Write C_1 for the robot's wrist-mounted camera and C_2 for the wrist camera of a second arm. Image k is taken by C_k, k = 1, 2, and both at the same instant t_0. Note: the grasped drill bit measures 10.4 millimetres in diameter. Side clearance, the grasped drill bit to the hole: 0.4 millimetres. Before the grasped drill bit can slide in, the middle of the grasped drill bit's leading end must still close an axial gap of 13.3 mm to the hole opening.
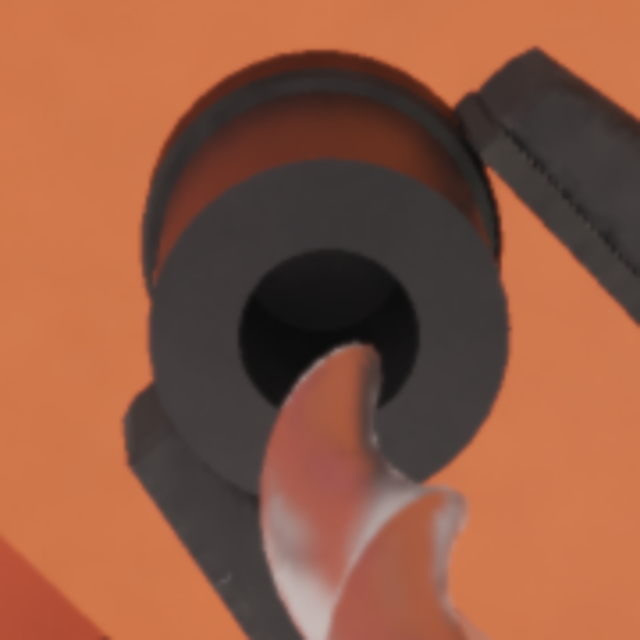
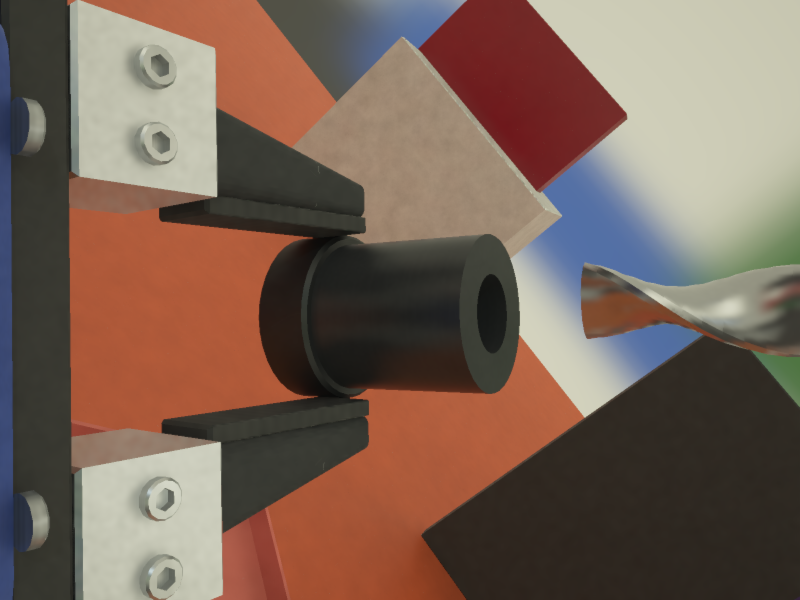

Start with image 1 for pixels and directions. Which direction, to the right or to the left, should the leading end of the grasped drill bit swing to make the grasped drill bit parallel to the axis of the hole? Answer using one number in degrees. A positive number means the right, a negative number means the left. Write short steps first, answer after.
Leading end at [323, 422]
30 mm back along its center line: [400, 611]
If it were straight, that would be at [336, 613]
The difference has a component of 63.3 px to the right
At about 21.82 px/mm, that's 63.3 / 21.82 = 2.9 mm
Its back end leans asin(2.9 / 30) = 6° that way, so its leading end points to the left
Final answer: 6
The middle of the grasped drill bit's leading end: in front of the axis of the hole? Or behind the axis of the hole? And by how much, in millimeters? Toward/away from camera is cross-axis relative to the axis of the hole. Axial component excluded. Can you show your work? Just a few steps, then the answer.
Image 1: leading end at [323, 422], hole at [329, 337]
Image 2: leading end at [586, 301], hole at [492, 313]
Let g be the gap along the axis, d the offset away from image 1's camera, and s the offset to the right in image 1
s ≈ -0.7 mm
In image 1 it looks 4.8 mm out along the axis: 0.26 g + 0.96 d + 0.01 s = 4.8
In image 2 it looks 12.1 mm out along the axis: 0.93 g - 0.29 d - 0.23 s = 12.1
Solving: g = 13.3 mm, d = 1.4 mm
Final answer: 1.4 mm behind
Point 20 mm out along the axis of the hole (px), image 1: [337, 434]
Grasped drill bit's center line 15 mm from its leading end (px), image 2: [711, 307]
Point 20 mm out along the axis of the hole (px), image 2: [641, 310]
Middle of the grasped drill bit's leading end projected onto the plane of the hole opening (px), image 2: [490, 303]
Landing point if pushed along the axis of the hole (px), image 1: [318, 358]
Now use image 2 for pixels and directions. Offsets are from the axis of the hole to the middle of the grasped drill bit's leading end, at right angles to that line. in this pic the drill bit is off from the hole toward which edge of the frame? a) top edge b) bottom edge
a
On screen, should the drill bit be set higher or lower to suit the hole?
lower
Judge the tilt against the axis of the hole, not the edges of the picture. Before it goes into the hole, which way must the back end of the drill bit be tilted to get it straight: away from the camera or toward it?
The back end must be tilted 4° away from the camera.
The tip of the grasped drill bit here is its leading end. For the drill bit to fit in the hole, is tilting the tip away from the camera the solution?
No
